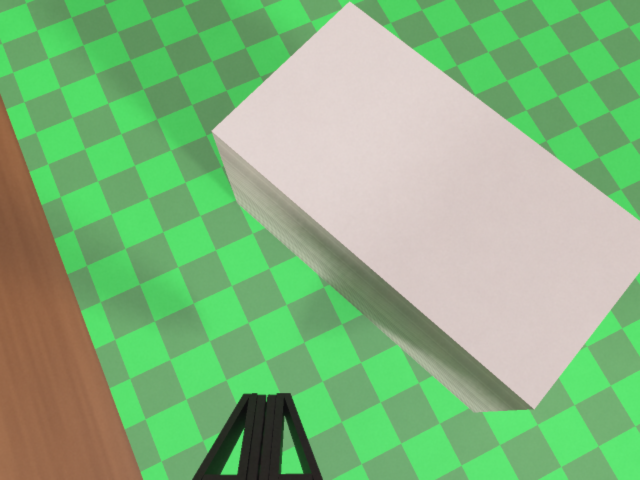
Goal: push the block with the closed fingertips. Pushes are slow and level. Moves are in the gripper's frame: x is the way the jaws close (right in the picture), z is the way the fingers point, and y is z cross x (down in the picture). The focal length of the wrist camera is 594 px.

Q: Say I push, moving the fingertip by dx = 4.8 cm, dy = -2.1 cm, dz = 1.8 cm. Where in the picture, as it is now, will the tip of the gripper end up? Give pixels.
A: (483, 275)

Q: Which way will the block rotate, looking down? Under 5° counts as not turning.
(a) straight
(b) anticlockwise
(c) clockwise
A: b

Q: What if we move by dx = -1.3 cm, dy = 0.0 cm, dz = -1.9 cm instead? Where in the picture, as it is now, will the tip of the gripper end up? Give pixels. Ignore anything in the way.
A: (190, 473)
